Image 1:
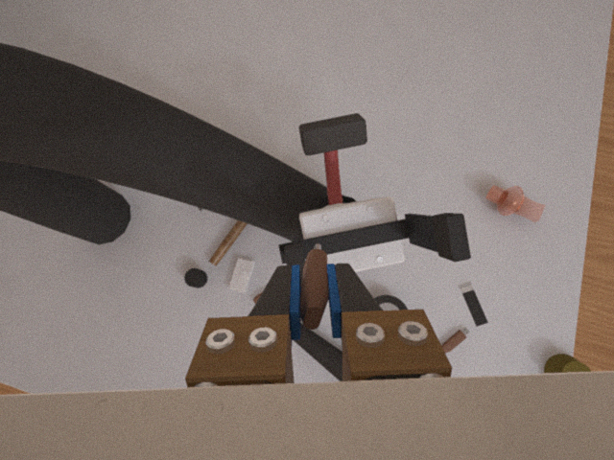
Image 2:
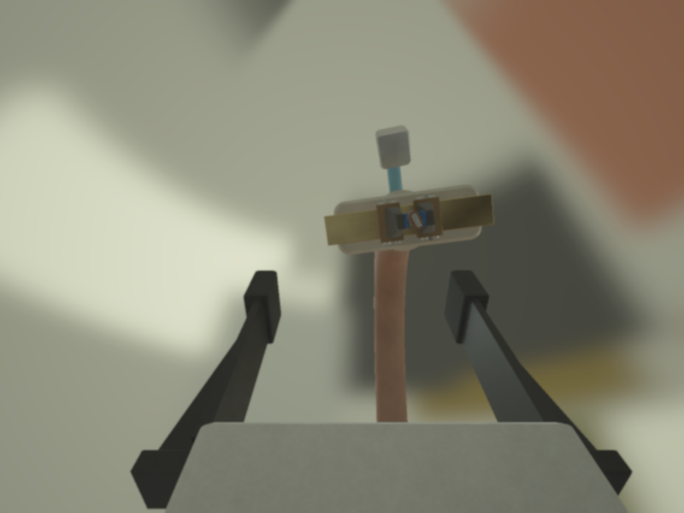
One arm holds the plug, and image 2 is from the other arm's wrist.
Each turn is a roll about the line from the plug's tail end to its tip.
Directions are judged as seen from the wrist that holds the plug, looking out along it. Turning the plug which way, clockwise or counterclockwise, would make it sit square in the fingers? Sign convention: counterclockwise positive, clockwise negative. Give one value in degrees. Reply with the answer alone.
18.4
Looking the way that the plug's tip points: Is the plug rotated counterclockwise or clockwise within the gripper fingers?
Clockwise
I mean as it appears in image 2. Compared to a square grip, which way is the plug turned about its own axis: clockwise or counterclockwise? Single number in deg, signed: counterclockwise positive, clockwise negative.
18.4
